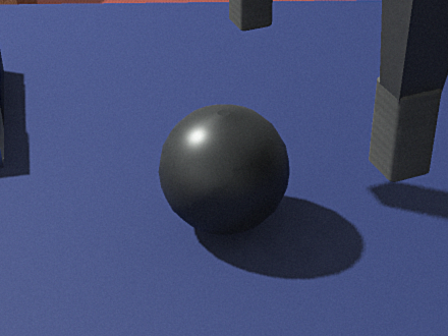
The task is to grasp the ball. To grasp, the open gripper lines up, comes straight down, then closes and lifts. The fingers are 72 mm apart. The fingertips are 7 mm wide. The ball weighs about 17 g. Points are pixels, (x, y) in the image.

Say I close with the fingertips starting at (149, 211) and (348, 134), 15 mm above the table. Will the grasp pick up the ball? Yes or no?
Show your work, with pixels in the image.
Way in: clear.
The fingers overlap it by 23 mm from their tips.
Width at the pads: 36 mm
Once gripped, the pads press on it head-on.
Weight: about 17 g
Center of mass: (224, 169), 1 mm horizontally from the middle of where it's gripped
The pads can hold that.
Answer: Yes
